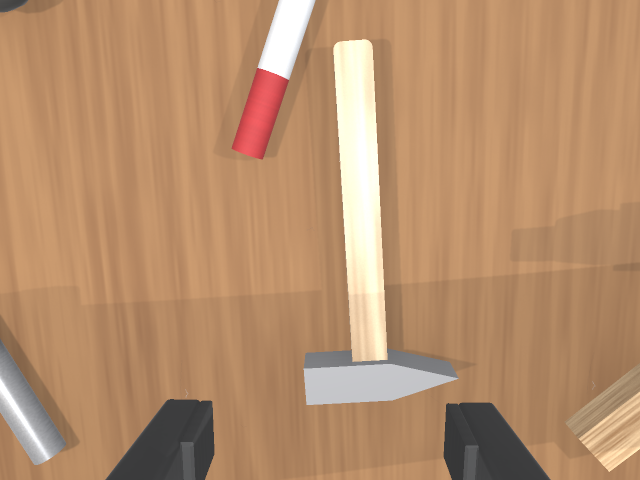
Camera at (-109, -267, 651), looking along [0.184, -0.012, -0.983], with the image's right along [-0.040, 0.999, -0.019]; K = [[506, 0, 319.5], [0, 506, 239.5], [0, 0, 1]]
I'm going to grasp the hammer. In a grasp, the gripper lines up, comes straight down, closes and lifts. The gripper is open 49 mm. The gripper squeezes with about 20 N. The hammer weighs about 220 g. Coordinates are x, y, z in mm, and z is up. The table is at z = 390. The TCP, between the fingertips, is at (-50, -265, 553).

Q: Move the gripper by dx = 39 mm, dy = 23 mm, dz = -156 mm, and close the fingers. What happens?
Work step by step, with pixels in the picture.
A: Open fingertips: (323, 335) and (415, 336)
Their height above the table: 6 mm
Way in: clear.
The fingers overlap it by 9 mm from their tips.
Width at the pads: 18 mm
Once gripped, the pads press on it head-on.
Weight: about 220 g
Center of mass: (364, 356), 10 mm horizontally from the middle of where it's gripped
The pads can hold that.
Answer: It's held firmly, and lifts cleanly.

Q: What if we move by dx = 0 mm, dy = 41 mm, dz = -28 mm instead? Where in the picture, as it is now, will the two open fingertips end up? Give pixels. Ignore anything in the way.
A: (389, 376) and (573, 377)

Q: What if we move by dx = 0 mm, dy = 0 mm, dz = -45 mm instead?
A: (247, 345) and (410, 346)

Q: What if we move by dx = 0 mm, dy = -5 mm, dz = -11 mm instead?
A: (203, 400) and (412, 402)

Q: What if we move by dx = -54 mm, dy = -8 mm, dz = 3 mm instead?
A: (169, 172) and (429, 173)

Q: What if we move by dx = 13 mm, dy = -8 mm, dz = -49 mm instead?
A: (222, 376) and (378, 378)

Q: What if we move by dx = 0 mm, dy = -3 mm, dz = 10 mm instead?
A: (187, 455) and (441, 458)
